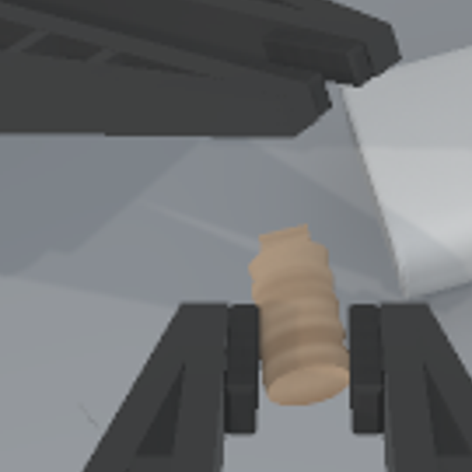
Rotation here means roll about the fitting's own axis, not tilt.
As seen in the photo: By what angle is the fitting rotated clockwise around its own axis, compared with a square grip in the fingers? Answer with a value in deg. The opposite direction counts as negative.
-13
